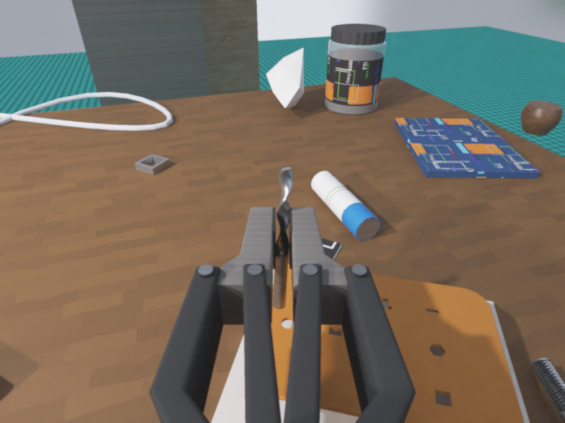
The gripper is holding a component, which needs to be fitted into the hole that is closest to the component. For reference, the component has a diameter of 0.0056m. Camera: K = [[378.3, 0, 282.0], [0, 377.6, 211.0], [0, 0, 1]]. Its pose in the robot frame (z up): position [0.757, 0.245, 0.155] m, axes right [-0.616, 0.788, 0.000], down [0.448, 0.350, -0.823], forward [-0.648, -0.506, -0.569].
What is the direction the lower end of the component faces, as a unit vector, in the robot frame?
[0.21, 0.10, -0.97]
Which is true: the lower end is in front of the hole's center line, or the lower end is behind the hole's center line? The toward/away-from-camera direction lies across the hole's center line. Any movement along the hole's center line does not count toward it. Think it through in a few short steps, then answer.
Lower end at [279, 306], hole at [288, 322]
Gap along the axis ≈ 8.7 mm
Pushed straight in, it lands at [279, 319]
Its miss has a component of 3.3 px away from the viewer
Scale that way ≈ 1.82 px/mm
Offset = 3.3 / 1.82 = 1.8 mm
Final answer: Behind
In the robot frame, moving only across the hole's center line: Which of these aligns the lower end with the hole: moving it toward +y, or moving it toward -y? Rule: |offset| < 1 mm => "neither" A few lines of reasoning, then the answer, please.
Move to the right ≈ 4.0 mm, along [-0.61, 0.79, 0.00]
Move away from the viewer ≈ -1.8 mm, along [-0.79, -0.61, 0.00]
y: 4.0 × 0.79 + -1.8 × -0.61 = 4.3 mm
Final answer: +y
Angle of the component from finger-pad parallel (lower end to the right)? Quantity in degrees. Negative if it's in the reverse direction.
-3
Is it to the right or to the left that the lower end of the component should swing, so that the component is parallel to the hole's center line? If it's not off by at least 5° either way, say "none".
none
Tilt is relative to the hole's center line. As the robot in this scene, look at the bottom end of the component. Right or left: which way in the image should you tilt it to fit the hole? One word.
right
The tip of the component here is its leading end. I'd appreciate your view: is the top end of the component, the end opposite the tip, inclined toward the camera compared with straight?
No
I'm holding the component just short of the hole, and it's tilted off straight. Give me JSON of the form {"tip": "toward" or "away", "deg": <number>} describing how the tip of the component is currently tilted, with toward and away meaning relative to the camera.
{"tip": "toward", "deg": 13}
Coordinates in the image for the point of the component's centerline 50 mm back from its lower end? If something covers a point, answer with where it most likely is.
[284, 197]
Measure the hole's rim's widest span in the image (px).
14 px
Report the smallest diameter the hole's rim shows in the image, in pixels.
11 px
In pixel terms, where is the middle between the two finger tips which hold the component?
[282, 226]
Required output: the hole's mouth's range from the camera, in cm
17.4 cm
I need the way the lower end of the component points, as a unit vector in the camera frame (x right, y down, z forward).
[-0.05, 0.93, 0.36]
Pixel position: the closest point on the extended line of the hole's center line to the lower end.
[288, 309]
